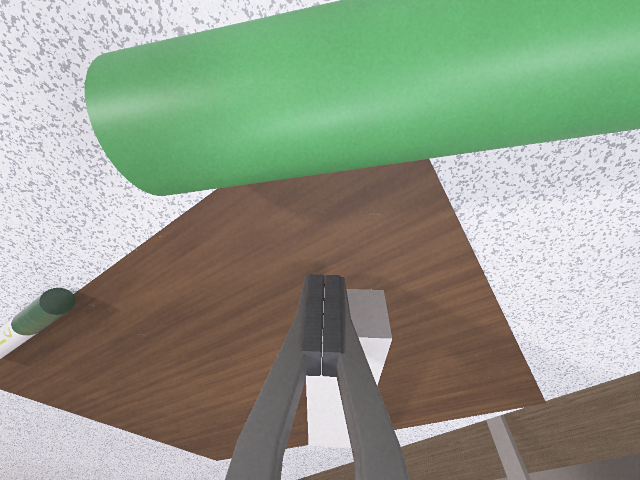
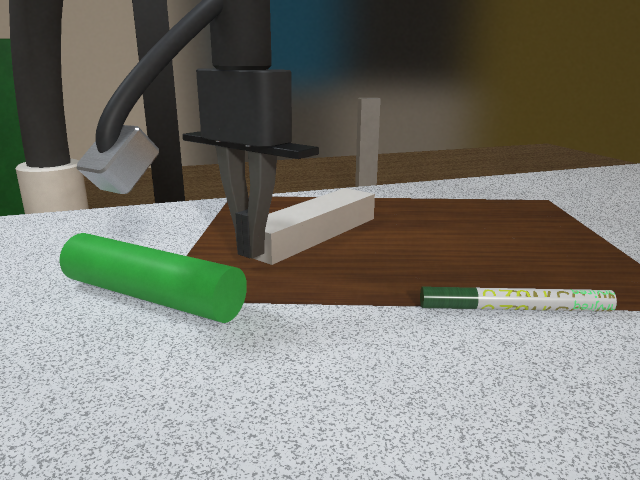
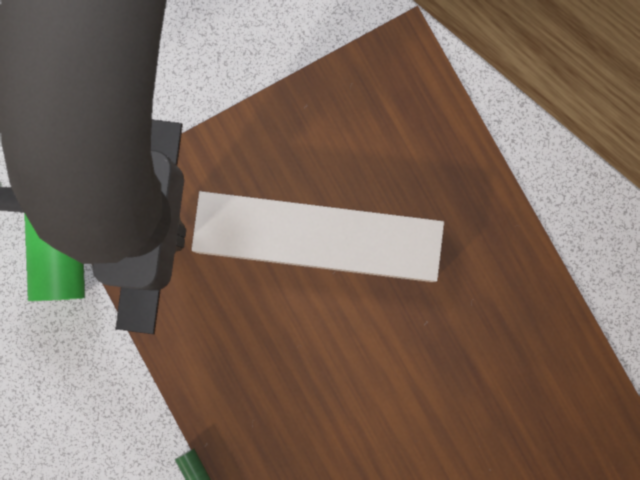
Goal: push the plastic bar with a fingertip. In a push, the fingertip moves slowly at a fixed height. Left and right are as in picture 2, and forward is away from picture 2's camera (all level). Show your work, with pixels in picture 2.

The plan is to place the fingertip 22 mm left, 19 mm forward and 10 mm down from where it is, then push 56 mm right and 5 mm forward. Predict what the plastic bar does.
Center of mass: (313, 221)
Path: (230, 255) to (291, 254)
Looking along the push, its line passes 63 mm right of the center of mass.
Pushing on the right turns it counterclockwise.
Answer: It slides, and turns counterclockwise by about 15° (seen from above).
